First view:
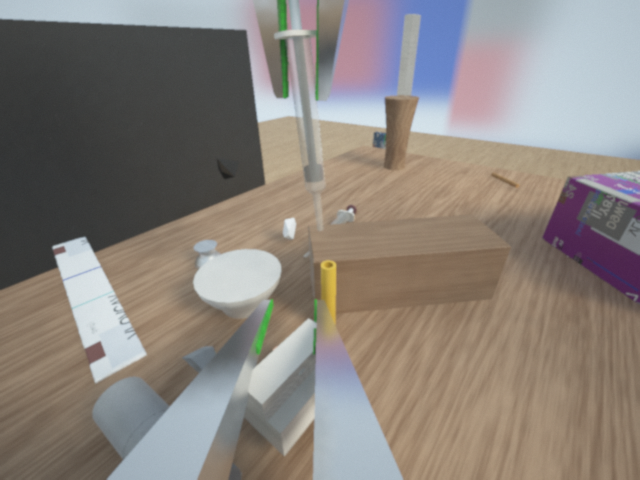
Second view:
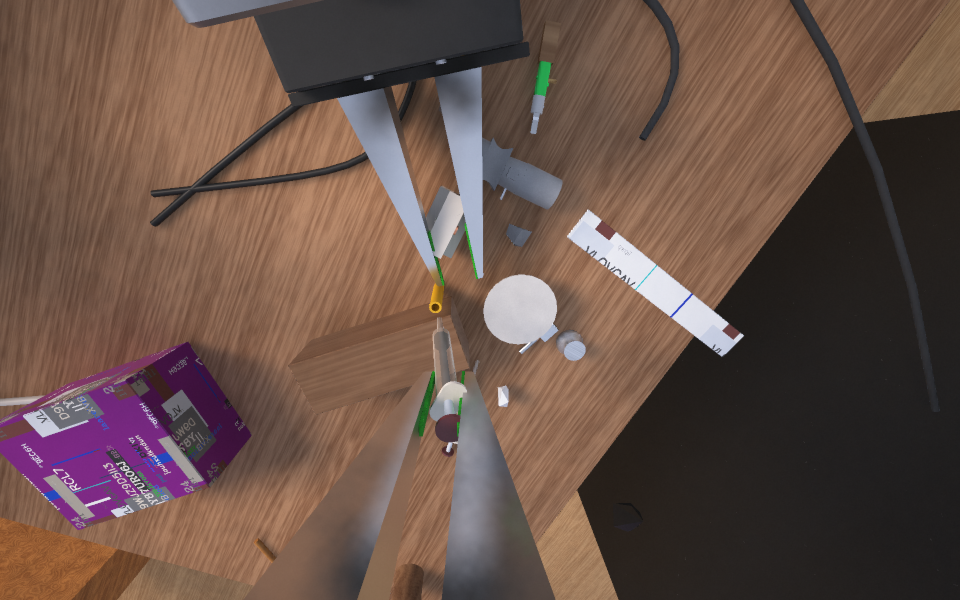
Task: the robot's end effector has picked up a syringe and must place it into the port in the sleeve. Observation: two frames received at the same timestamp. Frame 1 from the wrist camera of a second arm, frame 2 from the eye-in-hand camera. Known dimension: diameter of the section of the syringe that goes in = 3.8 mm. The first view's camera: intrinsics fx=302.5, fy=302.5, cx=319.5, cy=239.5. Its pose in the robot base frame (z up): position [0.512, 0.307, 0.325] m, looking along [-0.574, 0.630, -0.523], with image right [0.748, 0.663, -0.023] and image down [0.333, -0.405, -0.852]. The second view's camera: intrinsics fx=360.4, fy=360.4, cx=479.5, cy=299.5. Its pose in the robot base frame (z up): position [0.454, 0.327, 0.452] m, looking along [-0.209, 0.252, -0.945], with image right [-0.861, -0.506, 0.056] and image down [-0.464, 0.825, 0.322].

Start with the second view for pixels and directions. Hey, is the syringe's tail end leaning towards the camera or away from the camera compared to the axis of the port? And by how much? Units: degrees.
Away, 1.1 degrees
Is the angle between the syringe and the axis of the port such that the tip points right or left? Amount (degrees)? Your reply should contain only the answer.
Left, 5.6 degrees
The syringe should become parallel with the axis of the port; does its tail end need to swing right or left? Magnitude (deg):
Left, 5.6 degrees
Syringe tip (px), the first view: (320, 229)
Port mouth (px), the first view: (328, 264)
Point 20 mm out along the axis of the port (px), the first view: (327, 232)
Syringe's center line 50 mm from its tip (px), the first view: (307, 122)
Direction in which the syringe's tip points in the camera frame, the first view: [0.11, 0.87, 0.47]
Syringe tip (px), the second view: (439, 319)
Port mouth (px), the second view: (435, 307)
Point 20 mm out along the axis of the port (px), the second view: (433, 318)
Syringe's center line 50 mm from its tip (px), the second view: (444, 362)
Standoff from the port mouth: 2.11 cm
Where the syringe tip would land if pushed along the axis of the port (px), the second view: (441, 307)
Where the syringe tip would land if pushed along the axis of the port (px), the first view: (321, 264)
